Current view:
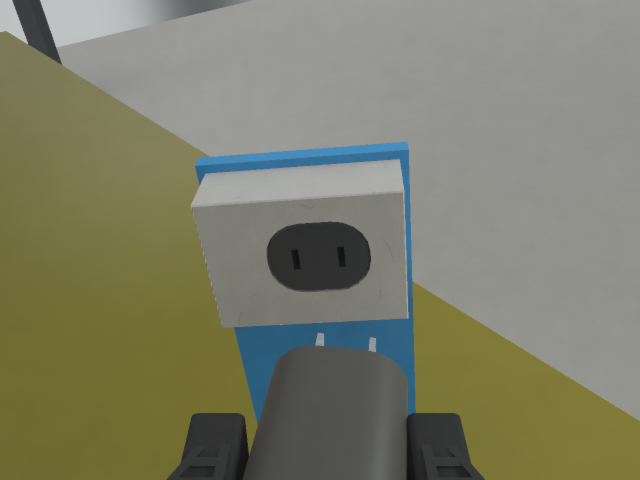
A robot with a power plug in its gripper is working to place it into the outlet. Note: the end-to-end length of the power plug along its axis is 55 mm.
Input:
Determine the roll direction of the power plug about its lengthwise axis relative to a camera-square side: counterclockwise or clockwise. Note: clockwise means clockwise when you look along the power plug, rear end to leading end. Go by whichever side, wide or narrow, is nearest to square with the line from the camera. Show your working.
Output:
Across its leading end, its midline runs from (318, 341) to (375, 346)
Square to the camera, that would run from (318, 339) to (375, 348)
So it's rolled about 5° counterclockwise
Final answer: counterclockwise
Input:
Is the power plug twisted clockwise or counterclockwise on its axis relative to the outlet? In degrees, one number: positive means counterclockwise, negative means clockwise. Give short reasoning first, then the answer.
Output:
Across its leading end, its midline runs from (318, 341) to (375, 346)
Matched to the outlet, that would run from (318, 343) to (375, 344)
So it's rolled about 6° clockwise
Final answer: -6
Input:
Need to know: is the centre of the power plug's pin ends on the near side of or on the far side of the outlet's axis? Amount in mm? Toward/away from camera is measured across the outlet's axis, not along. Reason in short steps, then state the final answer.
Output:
Leading end at (346, 344), outlet at (318, 258)
Gap along the axis ≈ 26.6 mm
Pushed straight in, it lands at (347, 279)
Its miss has a component of 19.7 px to the far side
Scale that way ≈ 2.9 px/mm
Offset = 19.7 / 2.9 = 6.8 mm
Final answer: far side, 6.8 mm
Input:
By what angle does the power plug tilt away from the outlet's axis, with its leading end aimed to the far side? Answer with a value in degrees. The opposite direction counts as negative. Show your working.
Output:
If it were straight, the power plug would be seen about 43° from end-on
It's seen about 42° from end-on
Its rear end leans 43 - 42 = 1° to the near side, so its leading end points to the far side
Final answer: +1
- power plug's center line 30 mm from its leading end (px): (332, 443)
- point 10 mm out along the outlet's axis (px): (316, 279)
